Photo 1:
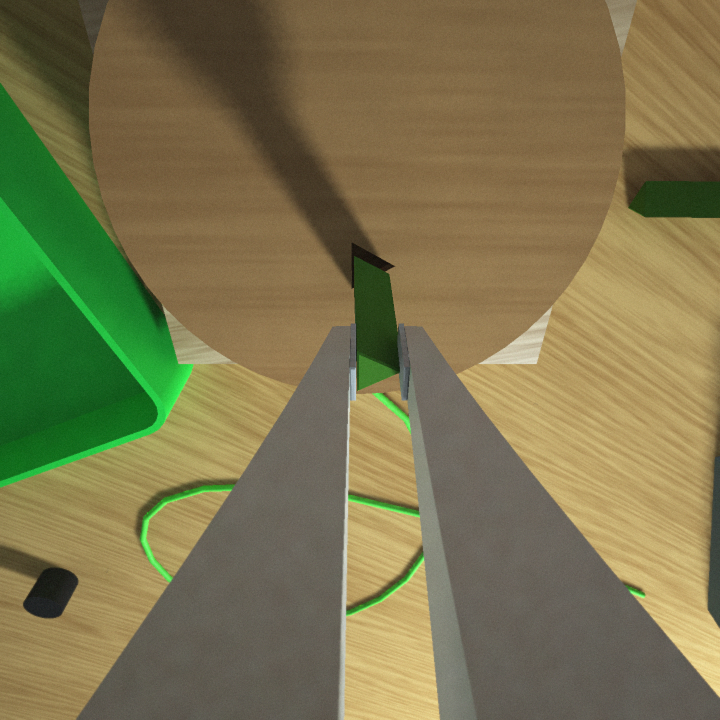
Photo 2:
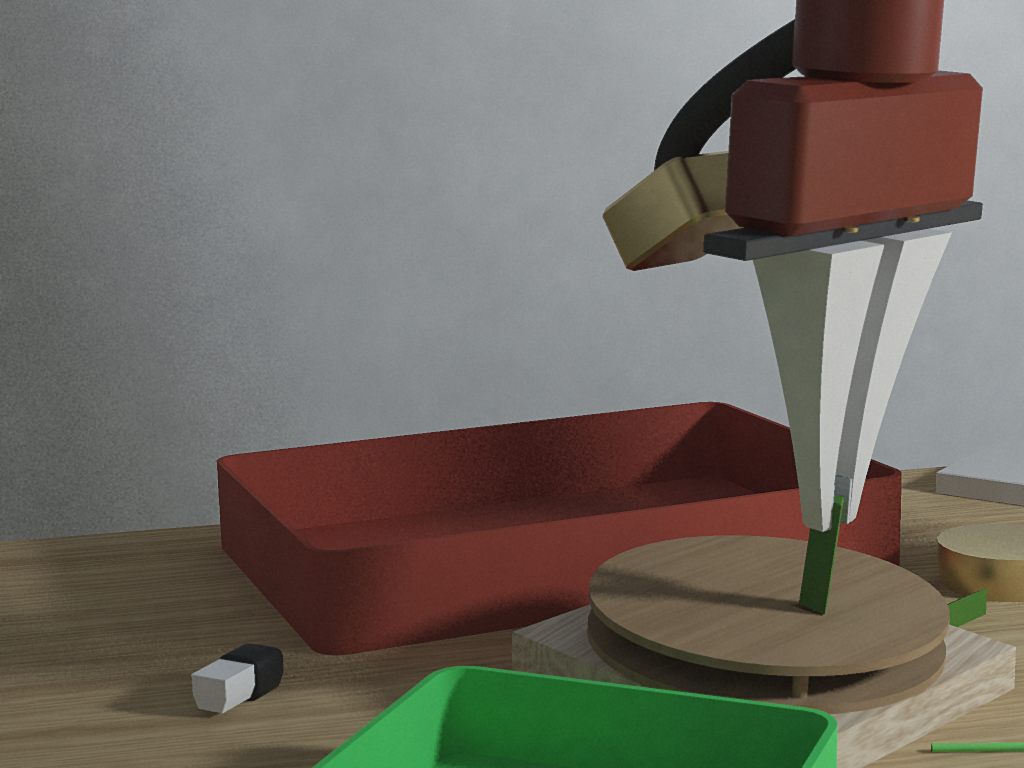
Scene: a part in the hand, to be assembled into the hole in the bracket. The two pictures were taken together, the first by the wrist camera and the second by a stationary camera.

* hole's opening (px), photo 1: (366, 266)
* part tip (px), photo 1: (365, 273)
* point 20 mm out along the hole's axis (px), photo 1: (367, 304)
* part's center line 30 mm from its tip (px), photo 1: (370, 343)
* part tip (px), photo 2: (816, 608)
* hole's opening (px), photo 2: (812, 607)
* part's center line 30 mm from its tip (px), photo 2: (829, 524)
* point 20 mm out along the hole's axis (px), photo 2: (816, 551)
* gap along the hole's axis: 0.4 mm
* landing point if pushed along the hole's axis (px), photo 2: (816, 609)
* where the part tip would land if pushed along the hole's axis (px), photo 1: (365, 272)
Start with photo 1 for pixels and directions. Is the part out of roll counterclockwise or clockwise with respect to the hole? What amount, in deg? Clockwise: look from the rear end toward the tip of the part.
0°
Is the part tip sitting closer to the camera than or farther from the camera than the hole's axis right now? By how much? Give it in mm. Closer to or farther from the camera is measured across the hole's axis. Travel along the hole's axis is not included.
farther, 1.9 mm
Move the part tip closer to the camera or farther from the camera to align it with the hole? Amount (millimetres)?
closer, 1.9 mm
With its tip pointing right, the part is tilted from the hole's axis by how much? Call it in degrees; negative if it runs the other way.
-1
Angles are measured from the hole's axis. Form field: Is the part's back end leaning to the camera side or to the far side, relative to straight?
The back end leans 4° to the far side.
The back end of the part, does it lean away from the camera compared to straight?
Yes
